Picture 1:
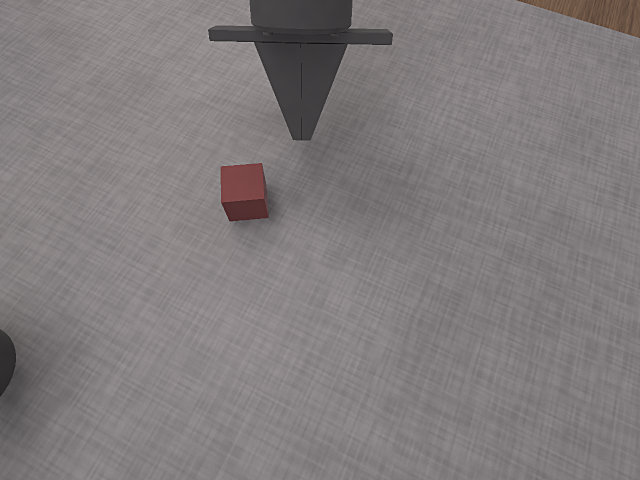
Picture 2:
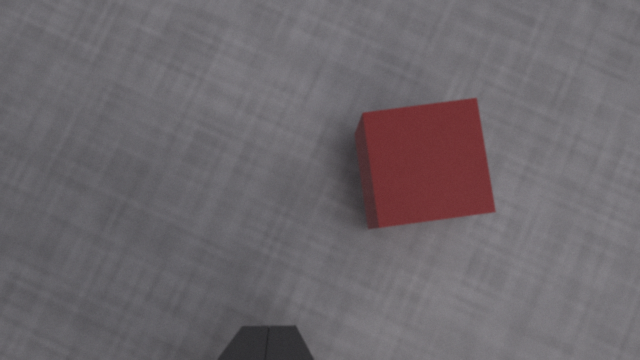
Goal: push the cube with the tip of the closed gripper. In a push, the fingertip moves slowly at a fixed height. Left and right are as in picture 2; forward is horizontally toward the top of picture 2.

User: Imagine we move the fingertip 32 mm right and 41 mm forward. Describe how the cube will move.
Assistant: It slides along with almost no turn.
